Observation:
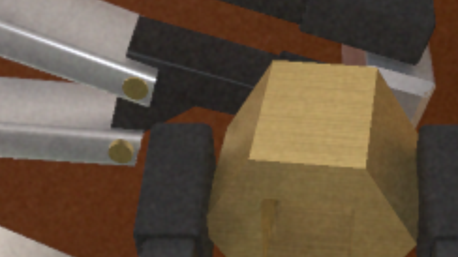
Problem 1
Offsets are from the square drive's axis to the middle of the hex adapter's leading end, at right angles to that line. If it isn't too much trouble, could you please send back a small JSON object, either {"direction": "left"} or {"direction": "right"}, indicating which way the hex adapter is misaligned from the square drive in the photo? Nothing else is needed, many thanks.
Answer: {"direction": "left"}

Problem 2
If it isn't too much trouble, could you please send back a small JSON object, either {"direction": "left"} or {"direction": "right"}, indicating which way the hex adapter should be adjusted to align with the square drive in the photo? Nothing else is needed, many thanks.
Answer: {"direction": "right"}

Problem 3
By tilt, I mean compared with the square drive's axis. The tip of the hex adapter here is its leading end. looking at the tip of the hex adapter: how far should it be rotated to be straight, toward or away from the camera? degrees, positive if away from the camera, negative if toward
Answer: +2.5°

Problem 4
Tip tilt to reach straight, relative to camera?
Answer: 2.5° away from the camera.

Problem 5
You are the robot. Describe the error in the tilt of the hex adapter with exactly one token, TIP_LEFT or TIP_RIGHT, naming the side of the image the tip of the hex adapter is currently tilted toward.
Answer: TIP_RIGHT

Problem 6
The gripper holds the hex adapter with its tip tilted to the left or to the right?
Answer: The tip is tilted to the right.

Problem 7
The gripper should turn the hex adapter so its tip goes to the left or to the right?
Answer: So the tip goes to the left.

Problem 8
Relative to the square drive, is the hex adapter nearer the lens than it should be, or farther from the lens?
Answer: Nearer

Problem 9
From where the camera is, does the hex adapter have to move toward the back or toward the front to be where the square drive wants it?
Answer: back

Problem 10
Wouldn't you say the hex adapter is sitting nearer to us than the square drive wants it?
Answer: Yes

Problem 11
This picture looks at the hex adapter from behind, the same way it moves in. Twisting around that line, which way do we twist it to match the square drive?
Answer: Clockwise.
